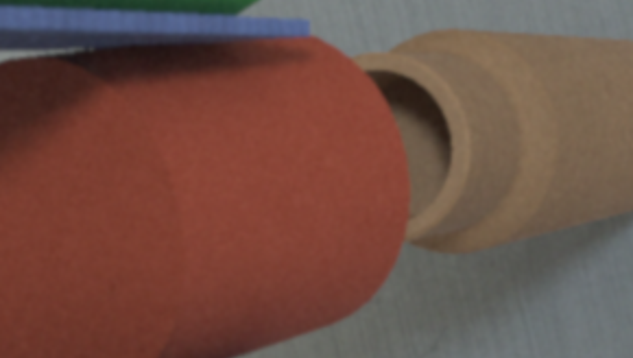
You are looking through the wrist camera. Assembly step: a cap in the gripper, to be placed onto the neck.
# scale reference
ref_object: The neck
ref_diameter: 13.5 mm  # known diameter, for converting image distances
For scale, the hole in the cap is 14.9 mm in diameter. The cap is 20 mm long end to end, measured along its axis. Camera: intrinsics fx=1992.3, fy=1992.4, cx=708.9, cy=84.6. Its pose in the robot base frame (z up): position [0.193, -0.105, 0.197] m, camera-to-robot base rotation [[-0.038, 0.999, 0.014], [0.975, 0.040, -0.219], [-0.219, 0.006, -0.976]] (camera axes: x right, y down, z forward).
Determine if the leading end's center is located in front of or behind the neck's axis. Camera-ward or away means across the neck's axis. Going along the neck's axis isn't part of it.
In front

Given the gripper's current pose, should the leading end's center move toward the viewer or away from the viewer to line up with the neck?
Away

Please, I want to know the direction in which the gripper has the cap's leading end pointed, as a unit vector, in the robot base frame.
[-0.10, 0.22, -0.97]

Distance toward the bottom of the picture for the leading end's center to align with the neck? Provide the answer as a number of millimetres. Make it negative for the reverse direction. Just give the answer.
-1

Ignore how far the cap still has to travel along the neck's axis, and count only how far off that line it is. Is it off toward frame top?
No

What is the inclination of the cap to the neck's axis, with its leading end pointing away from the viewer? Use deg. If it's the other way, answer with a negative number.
-13

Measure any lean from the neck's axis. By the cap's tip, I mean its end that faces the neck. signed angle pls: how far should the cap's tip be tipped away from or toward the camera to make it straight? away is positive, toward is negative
+13°

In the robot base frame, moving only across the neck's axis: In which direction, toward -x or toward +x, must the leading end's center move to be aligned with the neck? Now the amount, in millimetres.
1 mm -x

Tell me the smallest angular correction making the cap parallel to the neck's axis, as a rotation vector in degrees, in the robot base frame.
[-12, -6, 0]

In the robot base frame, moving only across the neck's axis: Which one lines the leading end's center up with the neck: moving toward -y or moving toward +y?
-y

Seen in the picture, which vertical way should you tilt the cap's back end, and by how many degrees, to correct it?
Up, 4°

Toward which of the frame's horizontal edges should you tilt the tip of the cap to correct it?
Toward the bottom edge

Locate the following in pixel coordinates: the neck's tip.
(377, 148)

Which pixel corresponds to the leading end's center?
(284, 179)

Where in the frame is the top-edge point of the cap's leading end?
(262, 28)

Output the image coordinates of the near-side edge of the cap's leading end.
(411, 168)

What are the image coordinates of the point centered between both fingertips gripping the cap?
(178, 209)

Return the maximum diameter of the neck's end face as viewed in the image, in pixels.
193

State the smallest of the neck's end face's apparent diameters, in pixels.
180

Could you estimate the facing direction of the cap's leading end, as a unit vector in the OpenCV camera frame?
[0.43, -0.10, 0.90]

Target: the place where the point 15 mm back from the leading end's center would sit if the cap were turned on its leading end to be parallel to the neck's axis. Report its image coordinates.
(165, 194)

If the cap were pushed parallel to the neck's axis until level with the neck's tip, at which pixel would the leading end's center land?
(393, 166)
